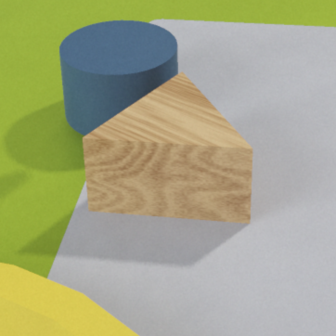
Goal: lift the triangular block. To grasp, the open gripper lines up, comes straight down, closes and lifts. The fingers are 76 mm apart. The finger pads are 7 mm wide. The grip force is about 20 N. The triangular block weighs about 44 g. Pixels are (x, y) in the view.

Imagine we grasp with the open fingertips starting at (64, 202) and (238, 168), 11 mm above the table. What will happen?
It's held firmly, and lifts cleanly.
